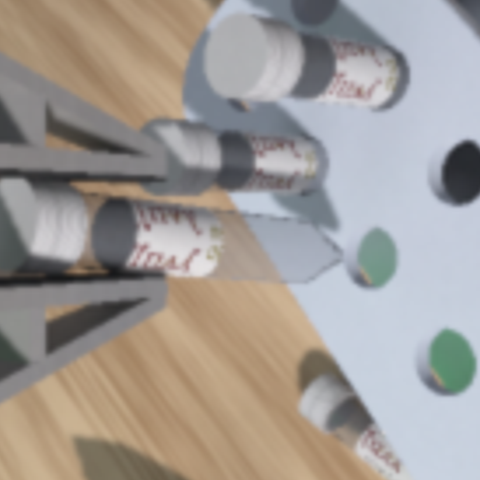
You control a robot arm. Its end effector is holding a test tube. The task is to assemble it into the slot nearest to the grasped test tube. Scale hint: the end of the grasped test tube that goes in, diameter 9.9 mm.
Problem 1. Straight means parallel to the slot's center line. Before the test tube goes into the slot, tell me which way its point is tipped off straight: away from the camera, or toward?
Toward
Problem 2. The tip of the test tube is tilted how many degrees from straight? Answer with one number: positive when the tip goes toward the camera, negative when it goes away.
+1.9°
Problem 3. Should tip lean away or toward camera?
away
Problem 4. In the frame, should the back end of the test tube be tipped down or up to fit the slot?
down
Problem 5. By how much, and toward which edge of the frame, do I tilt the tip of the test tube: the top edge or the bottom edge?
4.8° toward the top edge
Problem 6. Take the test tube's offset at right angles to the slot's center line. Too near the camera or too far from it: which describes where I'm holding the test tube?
Too far from it.
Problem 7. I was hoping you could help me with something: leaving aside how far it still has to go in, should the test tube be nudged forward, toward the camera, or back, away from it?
forward
